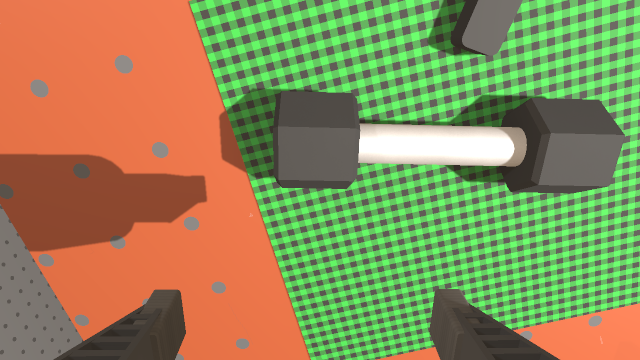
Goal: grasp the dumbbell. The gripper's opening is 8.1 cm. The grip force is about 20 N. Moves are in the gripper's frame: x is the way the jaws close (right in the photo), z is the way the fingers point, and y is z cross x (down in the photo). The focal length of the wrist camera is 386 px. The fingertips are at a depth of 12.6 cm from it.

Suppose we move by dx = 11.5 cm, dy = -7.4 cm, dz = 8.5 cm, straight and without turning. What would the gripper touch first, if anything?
Nothing

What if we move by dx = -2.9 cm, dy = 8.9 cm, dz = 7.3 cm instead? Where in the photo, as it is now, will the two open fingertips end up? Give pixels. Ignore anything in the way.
(188, 352) and (327, 352)

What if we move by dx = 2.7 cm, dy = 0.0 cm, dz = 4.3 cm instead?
(278, 244) and (464, 245)

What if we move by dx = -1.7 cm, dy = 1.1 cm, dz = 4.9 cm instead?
(181, 259) and (360, 259)
